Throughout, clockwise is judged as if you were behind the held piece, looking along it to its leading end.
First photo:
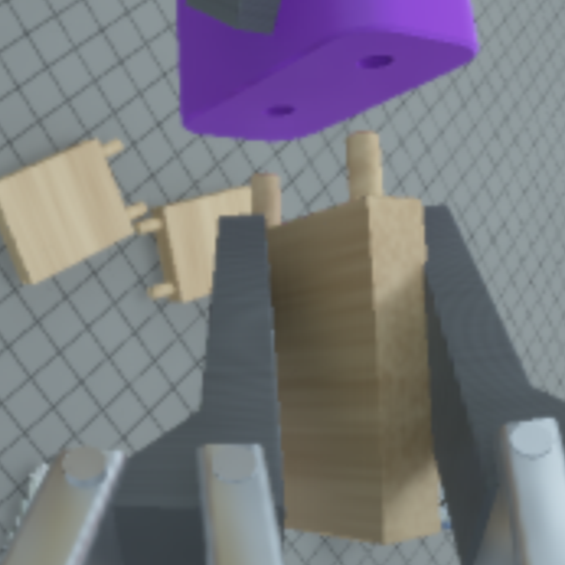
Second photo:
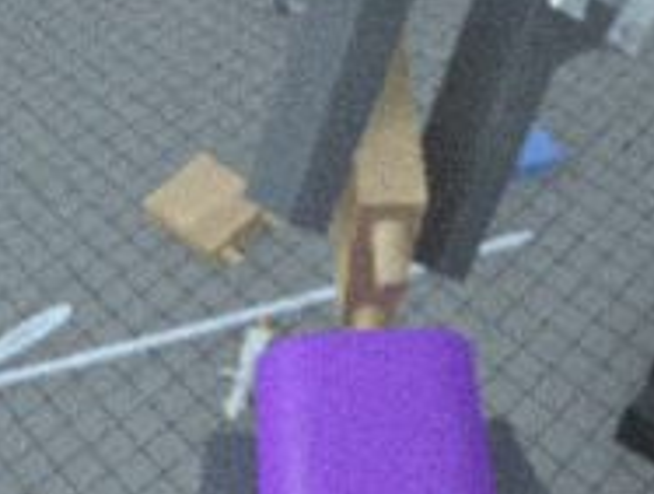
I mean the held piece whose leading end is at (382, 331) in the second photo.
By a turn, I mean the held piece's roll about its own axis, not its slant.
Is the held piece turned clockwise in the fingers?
yes

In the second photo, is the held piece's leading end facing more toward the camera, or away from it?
toward

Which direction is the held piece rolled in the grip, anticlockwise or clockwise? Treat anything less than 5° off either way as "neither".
clockwise
